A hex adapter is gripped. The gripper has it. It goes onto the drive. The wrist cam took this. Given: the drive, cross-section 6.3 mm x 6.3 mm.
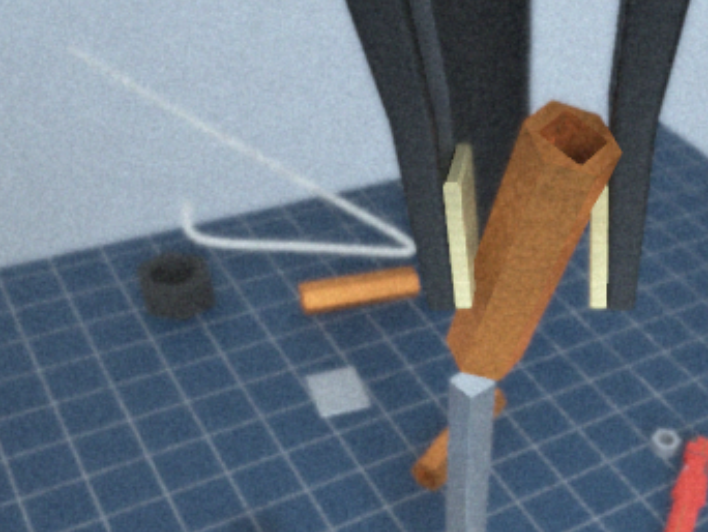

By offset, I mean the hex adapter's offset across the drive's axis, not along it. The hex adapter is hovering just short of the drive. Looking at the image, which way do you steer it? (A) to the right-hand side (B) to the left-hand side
B

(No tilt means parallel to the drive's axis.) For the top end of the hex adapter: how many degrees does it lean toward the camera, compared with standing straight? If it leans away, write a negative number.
+14°

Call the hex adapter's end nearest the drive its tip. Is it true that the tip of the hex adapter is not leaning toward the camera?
Yes

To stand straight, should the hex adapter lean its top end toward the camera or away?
away

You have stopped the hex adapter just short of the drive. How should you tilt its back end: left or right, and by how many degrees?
Left, 12°

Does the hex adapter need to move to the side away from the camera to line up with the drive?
Yes

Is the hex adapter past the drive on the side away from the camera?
No

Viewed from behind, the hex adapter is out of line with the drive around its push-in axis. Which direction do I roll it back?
Clockwise

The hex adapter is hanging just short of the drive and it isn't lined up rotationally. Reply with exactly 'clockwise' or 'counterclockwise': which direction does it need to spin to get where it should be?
clockwise

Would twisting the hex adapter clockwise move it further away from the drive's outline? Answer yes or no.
No
